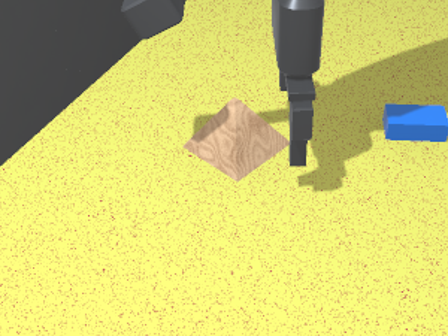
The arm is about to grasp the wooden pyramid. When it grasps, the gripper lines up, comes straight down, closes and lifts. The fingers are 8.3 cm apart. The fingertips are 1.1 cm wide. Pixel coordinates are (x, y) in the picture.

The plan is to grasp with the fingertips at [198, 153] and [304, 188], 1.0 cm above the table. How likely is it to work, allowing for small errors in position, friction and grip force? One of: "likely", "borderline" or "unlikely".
unlikely
